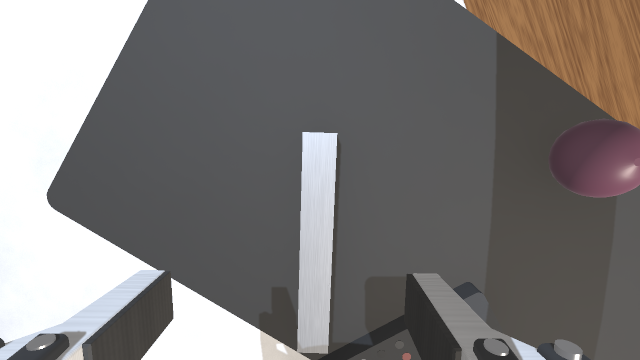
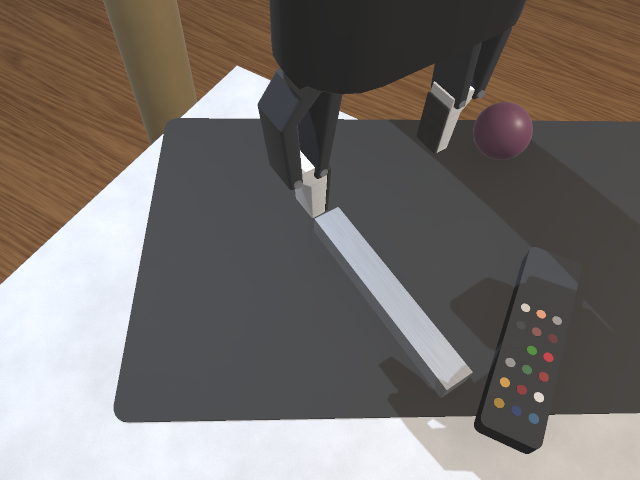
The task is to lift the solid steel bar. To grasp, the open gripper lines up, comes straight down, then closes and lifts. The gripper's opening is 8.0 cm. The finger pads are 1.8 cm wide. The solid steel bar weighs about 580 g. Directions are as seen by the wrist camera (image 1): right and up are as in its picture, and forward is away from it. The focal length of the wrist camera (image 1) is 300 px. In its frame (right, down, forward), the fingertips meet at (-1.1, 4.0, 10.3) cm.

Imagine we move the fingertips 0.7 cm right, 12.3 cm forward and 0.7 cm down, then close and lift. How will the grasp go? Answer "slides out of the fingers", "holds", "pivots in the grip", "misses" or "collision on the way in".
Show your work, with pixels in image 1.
Open fingertips: (262, 241) and (368, 242)
Their height above the table: 1.2 cm
Way in: clear.
The fingers overlap it by 0.7 cm from their tips.
Width at the pads: 2.3 cm
Once gripped, the pads press on it head-on.
Weight: about 580 g
Center of mass: (316, 244), 0.3 cm horizontally from the middle of where it's gripped
The pads can hold that.
Answer: holds

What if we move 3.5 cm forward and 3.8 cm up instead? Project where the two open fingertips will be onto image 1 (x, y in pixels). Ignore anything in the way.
(210, 182) and (383, 184)

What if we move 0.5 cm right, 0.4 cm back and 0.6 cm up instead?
(181, 281) and (421, 284)

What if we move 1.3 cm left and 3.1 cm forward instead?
(177, 267) and (356, 270)
